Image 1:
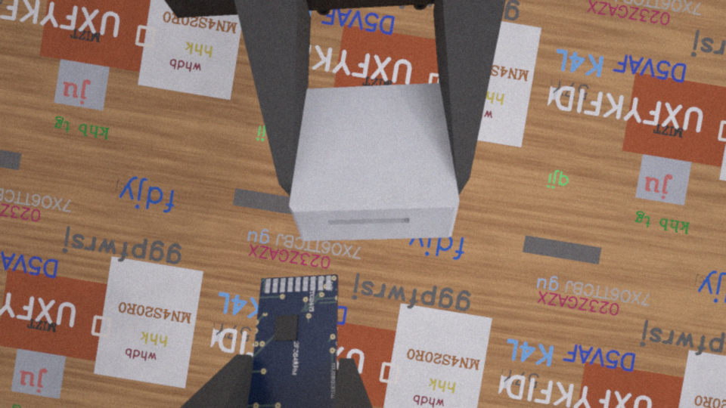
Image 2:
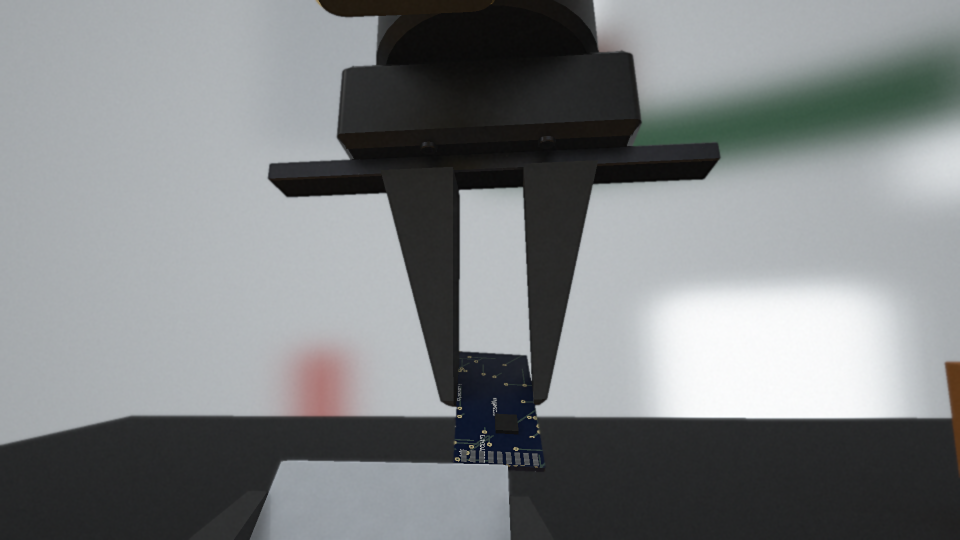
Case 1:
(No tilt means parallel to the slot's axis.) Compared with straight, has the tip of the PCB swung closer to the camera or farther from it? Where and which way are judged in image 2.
closer
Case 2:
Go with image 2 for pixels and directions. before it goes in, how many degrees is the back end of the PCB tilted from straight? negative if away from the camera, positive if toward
-9°
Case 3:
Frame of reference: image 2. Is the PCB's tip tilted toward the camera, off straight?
Yes.
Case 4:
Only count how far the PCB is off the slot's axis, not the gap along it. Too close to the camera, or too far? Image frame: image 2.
Too far.
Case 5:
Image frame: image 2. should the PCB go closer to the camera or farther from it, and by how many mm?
closer to the camera, 8.7 mm
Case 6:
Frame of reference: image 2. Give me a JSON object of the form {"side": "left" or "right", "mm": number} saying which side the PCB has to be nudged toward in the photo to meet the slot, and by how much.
{"side": "left", "mm": 19.0}
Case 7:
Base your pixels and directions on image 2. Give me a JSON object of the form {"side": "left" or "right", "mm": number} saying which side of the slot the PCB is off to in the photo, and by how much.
{"side": "right", "mm": 19.0}
